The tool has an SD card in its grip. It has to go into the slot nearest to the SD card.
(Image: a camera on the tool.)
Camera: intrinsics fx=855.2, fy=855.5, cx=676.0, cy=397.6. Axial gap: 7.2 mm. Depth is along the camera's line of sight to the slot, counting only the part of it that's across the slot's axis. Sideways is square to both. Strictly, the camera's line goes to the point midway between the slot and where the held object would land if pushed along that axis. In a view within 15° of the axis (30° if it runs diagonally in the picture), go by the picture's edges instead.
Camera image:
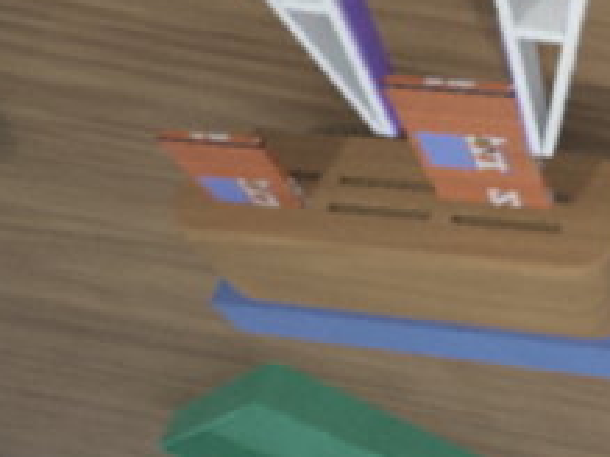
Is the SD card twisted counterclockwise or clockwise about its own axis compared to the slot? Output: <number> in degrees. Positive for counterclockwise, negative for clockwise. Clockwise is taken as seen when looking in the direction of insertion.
+1

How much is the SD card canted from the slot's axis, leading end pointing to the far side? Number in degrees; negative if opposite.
+2

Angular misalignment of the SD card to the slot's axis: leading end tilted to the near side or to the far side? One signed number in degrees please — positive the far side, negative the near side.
+2

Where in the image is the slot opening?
(506, 222)

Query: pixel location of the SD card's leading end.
(496, 200)

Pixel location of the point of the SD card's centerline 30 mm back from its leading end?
(451, 92)

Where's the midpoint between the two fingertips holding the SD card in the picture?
(467, 131)

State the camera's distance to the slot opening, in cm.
19.0 cm

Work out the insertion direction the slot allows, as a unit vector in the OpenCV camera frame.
[0.10, 0.44, 0.89]

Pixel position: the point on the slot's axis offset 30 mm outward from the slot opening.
(461, 119)

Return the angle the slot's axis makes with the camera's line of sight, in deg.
41 degrees

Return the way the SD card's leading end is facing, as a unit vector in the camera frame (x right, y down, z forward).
[0.07, 0.42, 0.90]

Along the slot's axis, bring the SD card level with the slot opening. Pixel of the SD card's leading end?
(506, 222)

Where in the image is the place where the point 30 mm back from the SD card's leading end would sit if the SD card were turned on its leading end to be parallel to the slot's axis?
(447, 89)

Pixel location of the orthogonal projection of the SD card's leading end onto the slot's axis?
(496, 200)
